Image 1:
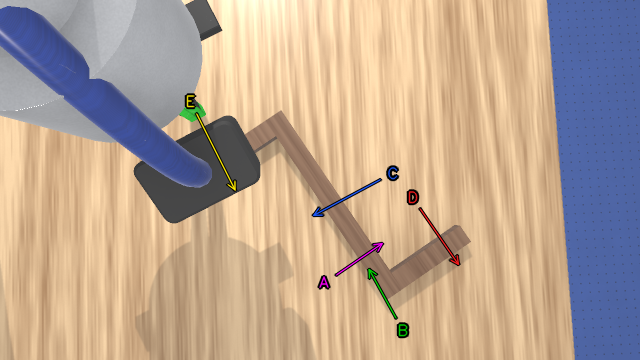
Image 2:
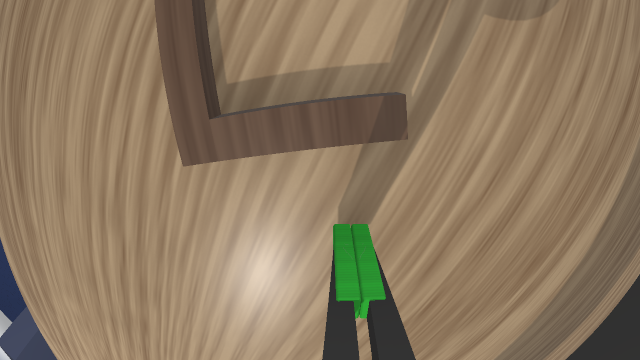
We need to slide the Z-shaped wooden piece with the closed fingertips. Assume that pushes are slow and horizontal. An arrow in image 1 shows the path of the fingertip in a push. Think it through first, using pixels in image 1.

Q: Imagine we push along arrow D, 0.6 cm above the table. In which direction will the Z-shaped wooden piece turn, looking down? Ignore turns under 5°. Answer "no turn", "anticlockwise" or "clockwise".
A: Center of mass: [332, 203]
Path: [420, 208] to [458, 264]
Looking along the push, its line passes 5.3 cm left of the center of mass.
Pushing on the left turns it clockwise.
Answer: clockwise
